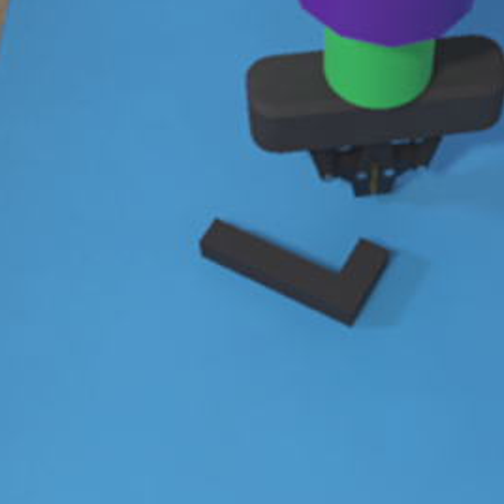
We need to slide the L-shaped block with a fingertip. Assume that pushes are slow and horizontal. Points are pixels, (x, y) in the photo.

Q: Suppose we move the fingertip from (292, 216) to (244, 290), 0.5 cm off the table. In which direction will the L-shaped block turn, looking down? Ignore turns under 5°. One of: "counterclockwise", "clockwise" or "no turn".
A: counterclockwise
